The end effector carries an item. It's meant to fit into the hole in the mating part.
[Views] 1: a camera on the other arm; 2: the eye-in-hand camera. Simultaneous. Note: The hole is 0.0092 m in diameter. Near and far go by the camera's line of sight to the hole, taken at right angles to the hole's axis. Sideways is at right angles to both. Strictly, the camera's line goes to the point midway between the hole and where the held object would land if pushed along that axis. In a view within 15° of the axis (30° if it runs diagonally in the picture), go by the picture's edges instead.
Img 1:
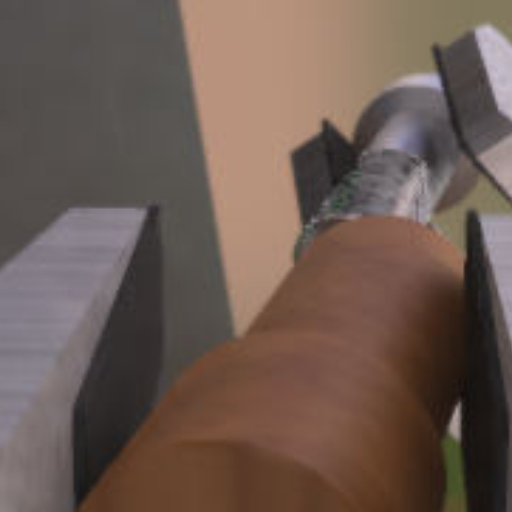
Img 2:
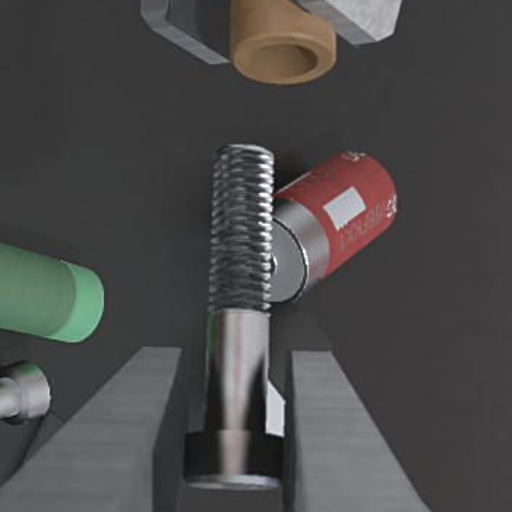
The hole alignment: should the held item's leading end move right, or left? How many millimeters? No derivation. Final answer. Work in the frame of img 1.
4.2 mm right
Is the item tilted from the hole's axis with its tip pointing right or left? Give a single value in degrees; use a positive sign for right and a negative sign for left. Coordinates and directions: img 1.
0
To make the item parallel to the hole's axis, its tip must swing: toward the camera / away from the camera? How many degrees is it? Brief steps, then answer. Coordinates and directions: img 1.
Tip at (343, 265)
30 mm back along its center line: (406, 168)
If it were straight, that would be at (411, 160)
The difference has a component of 10.0 px away from the camera
At about 10.68 px/mm, that's 10.0 / 10.68 = 0.9 mm
Its rear end leans asin(0.9 / 30) = 2° that way, so its tip points toward the camera
=> 2° away
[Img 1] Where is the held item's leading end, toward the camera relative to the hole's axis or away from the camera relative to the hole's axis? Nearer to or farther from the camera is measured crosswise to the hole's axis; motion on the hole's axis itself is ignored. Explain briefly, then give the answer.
Img 1: tip at (343, 265), hole at (386, 308)
Img 2: tip at (244, 155), hole at (283, 61)
Let g be the gap along the axis, d the offset away from img 1's camera, and s the offset to the right in img 1
s ≈ -4.2 mm
In img 1 it looks 1.3 mm out along the axis: 0.38 g - 0.93 d - 0.04 s = 1.3
In img 2 it looks 11.7 mm out along the axis: 0.89 g - 0.2 d - 0.41 s = 11.7
Solving: g = 12.0 mm, d = 3.7 mm
=> Away
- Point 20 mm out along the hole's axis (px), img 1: (433, 223)
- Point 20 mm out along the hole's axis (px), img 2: (284, 207)
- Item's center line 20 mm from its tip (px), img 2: (239, 303)
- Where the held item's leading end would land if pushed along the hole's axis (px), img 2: (244, 69)
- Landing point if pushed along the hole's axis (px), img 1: (308, 319)
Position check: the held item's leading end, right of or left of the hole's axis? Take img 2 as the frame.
Left
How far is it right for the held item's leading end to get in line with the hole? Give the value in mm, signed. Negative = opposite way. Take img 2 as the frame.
+5.1
